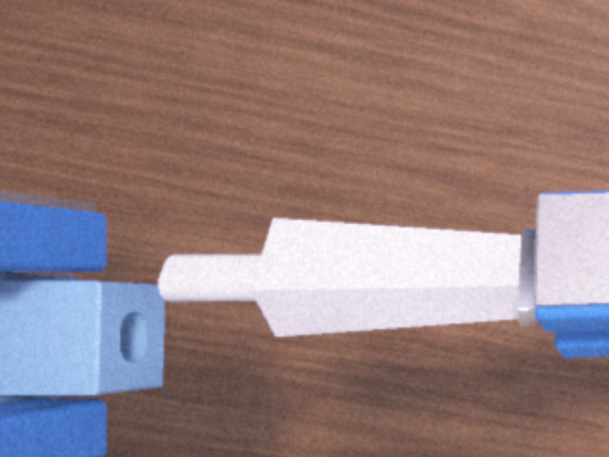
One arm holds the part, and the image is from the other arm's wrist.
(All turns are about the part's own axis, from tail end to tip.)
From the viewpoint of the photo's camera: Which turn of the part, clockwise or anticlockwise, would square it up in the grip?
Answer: Anticlockwise

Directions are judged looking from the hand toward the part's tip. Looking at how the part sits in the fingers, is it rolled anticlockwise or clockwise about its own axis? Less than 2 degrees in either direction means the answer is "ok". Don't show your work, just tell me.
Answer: Clockwise
